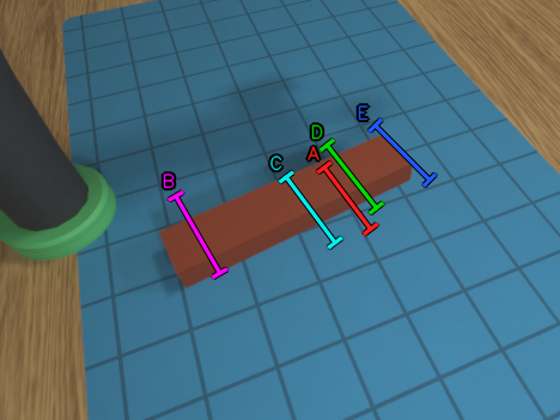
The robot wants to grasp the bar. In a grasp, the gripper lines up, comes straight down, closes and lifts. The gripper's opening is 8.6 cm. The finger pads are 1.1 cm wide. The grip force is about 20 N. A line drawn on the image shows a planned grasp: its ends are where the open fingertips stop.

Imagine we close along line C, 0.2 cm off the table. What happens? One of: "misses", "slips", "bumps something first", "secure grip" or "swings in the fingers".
secure grip
